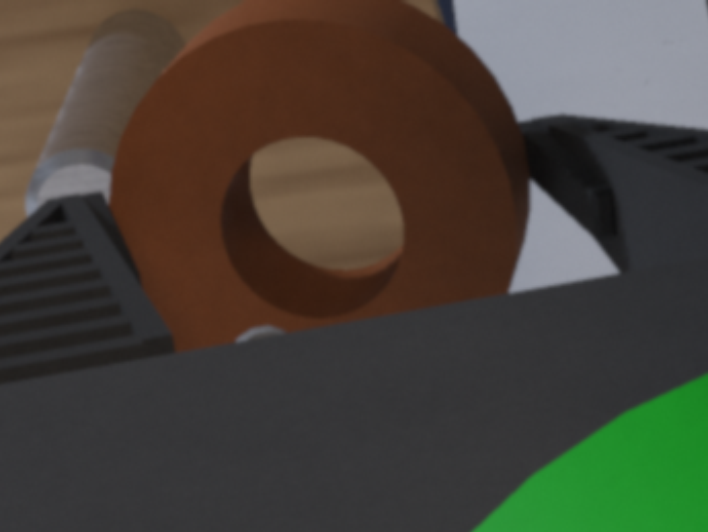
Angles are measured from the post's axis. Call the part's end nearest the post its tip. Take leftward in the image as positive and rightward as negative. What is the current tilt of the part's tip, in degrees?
-8°

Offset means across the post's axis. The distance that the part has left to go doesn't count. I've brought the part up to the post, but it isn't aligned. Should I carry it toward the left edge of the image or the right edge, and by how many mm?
The left edge, 25 mm

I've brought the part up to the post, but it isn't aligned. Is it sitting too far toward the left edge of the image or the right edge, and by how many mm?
The right edge, 25 mm

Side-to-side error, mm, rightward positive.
25 mm

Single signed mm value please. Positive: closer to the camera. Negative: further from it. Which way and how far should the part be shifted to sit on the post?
-24

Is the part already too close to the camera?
Yes
